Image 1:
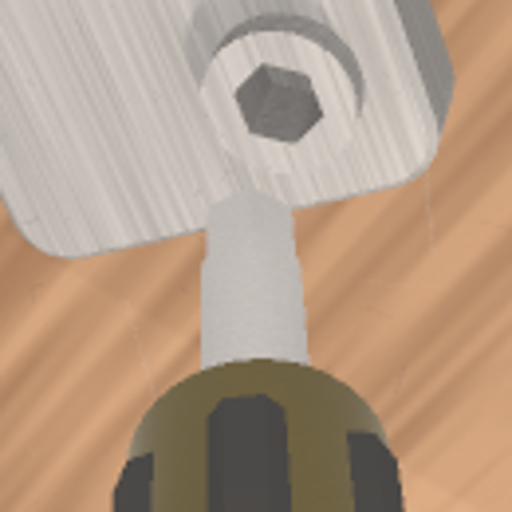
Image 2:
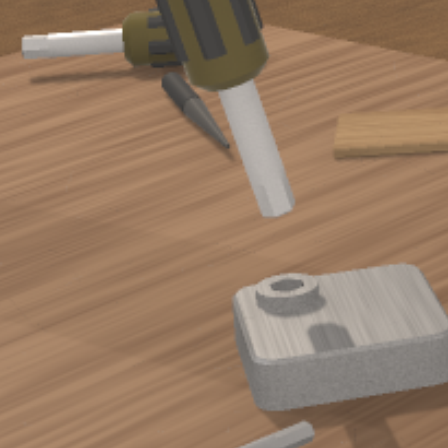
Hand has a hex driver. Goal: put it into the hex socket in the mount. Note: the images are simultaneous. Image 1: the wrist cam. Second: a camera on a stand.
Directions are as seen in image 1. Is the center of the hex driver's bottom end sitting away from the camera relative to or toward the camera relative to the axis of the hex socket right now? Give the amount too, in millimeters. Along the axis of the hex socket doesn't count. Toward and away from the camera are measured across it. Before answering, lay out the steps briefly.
Image 1: tip at [248, 226], hex socket at [278, 104]
Image 2: tip at [279, 211], hex socket at [287, 285]
Let g be the gap along the axis, d the offset away from image 1's camera, and s the offset to the right in image 1
s ≈ 1.9 mm
In image 1 it looks 12.0 mm out along the axis: 0.51 g + 0.86 d - 0.01 s = 12.0
In image 2 it looks 19.7 mm out along the axis: 0.93 g + 0.3 d + 0.2 s = 19.7
Solving: g = 20.1 mm, d = 2.0 mm
Final answer: away, 2.0 mm
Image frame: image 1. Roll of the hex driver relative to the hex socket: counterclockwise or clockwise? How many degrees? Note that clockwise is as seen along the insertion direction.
clockwise, 22°
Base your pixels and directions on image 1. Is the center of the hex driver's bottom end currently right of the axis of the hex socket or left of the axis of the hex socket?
right
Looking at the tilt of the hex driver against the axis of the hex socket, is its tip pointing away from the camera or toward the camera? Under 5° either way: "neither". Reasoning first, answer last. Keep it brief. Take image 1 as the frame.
Tip at [248, 226]
30 mm back along its center line: [255, 391]
If it were straight, that would be at [175, 407]
The difference has a component of 38.4 px toward the camera
At about 8.97 px/mm, that's 38.4 / 8.97 = 4.3 mm
Its rear end leans asin(4.3 / 30) = 8° that way, so its tip points away from the camera
Final answer: away
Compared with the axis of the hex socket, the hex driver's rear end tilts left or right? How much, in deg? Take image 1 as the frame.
right, 11°
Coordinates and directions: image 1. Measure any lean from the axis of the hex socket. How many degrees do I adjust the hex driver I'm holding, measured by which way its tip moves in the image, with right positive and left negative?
11°
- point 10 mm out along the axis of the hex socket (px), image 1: [258, 152]
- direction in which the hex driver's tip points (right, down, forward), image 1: [0.00, -0.59, 0.81]
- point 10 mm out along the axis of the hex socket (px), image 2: [284, 250]
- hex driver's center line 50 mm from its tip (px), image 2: [219, 40]
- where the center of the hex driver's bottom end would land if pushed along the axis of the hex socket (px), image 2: [284, 281]
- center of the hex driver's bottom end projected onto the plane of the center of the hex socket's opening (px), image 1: [289, 126]
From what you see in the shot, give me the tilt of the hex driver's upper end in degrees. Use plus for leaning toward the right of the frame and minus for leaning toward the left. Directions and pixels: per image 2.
-14°
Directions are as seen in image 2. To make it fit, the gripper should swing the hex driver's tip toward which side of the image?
Left
